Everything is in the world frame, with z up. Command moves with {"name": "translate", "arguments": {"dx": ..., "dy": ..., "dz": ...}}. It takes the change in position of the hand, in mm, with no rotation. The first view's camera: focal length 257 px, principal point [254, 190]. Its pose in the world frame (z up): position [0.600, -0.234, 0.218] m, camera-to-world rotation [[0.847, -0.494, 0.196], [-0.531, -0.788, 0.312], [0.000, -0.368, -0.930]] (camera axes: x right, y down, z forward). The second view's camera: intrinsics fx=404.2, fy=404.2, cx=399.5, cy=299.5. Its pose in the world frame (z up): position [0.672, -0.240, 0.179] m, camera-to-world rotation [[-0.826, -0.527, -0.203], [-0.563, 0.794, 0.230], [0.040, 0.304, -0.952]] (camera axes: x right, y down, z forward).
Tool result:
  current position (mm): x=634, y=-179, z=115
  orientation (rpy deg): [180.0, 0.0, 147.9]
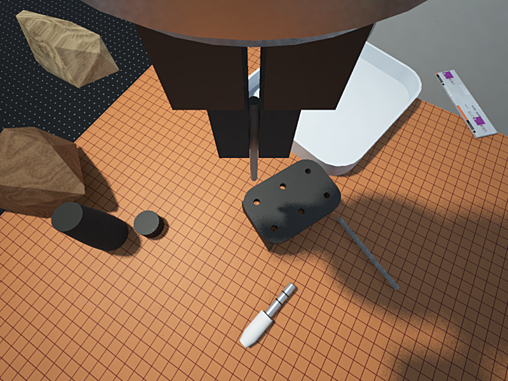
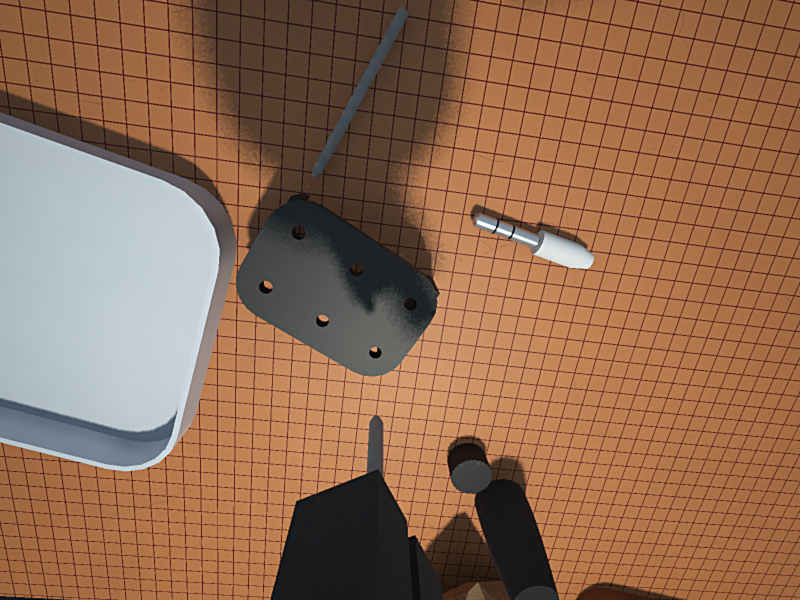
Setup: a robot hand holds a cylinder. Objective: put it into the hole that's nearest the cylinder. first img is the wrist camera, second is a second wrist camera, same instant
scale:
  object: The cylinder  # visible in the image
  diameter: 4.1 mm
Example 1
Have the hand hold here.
{"name": "translate", "arguments": {"dx": 0, "dy": 0, "dz": 0}}
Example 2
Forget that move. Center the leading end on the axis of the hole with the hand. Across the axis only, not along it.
{"name": "translate", "arguments": {"dx": 2, "dy": -1, "dz": 0}}
